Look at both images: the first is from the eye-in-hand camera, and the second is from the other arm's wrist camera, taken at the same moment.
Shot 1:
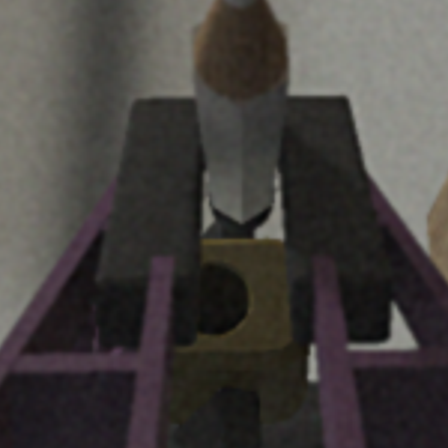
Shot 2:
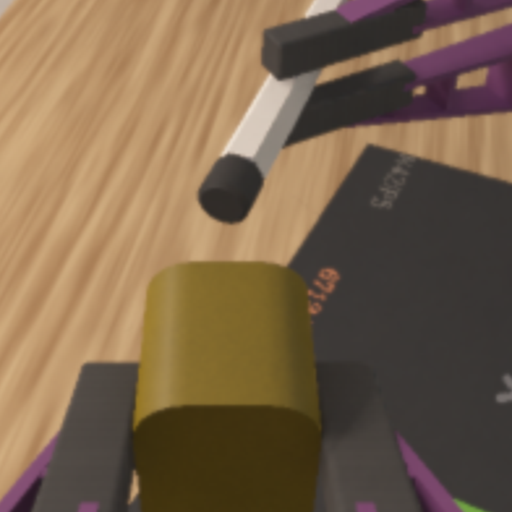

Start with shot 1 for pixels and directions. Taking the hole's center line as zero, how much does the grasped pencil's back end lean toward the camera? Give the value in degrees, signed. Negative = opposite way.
20

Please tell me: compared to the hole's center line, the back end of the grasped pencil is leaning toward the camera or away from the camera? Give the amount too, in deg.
20 degrees toward

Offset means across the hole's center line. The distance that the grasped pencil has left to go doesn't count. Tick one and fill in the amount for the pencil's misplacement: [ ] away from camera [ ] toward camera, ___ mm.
Away from camera, 1.4 mm

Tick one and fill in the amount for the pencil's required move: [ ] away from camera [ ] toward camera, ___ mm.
Toward camera, 1.4 mm

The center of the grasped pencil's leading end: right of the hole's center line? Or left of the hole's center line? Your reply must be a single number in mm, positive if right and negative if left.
5.0

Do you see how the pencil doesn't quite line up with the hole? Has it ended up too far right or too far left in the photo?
It's ended up too far right.

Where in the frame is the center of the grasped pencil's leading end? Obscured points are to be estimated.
[241, 199]

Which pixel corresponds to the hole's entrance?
[214, 298]

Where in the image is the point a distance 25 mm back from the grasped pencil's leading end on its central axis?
[241, 166]

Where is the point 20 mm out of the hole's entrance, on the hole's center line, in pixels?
[211, 239]

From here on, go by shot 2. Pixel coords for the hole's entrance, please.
[230, 314]

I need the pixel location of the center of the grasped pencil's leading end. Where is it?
[221, 205]

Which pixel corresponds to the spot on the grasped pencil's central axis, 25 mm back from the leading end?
[266, 126]

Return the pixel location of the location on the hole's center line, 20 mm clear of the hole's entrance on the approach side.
[230, 221]

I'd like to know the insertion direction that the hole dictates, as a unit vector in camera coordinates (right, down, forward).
[0.00, 0.62, -0.79]

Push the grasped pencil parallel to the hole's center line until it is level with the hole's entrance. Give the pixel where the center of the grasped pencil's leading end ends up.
[220, 335]

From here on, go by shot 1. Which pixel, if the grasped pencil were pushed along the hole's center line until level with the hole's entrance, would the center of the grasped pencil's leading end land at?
[243, 289]
